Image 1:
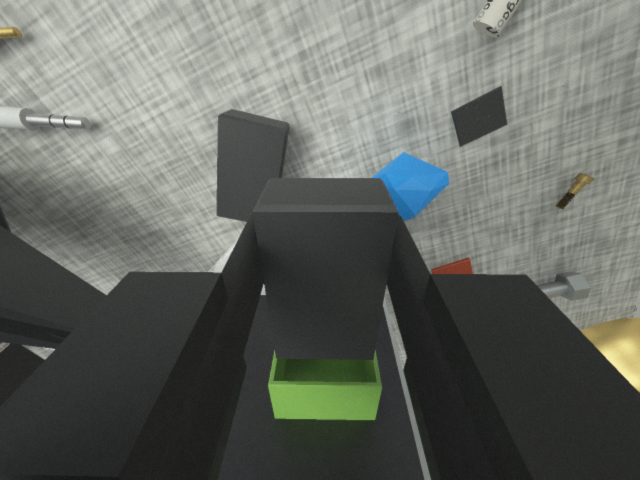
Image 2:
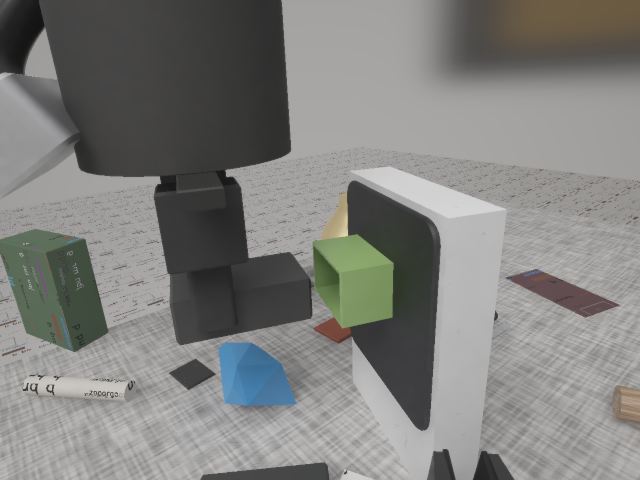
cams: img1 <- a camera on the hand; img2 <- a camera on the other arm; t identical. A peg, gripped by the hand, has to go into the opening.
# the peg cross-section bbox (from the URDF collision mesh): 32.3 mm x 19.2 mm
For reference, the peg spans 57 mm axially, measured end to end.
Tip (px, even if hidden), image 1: x=324, y=336
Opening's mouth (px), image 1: x=324, y=351
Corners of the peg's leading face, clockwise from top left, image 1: x=286, y=318, x=363, y=318, x=369, y=358, x=280, y=357
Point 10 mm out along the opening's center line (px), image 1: x=325, y=335
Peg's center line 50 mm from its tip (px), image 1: x=325, y=214
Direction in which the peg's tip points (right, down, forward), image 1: [0.01, 0.84, 0.54]
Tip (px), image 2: x=302, y=282
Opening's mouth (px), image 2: x=326, y=282
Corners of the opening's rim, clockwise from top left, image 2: x=313, y=245, x=339, y=274, x=340, y=323, x=315, y=288
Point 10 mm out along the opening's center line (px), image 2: x=305, y=285
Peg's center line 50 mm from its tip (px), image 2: x=189, y=303
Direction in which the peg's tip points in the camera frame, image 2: [0.95, -0.14, 0.28]
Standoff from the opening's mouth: 12 mm
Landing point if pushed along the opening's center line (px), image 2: x=325, y=278
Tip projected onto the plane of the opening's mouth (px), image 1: x=324, y=356
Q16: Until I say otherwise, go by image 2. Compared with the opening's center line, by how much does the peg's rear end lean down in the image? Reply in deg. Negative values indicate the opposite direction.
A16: 0
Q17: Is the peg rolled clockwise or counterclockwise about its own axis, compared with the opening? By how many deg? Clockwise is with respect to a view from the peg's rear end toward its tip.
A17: 0 degrees
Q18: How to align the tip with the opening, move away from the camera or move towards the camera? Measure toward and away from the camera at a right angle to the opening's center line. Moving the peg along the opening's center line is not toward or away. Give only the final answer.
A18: Away
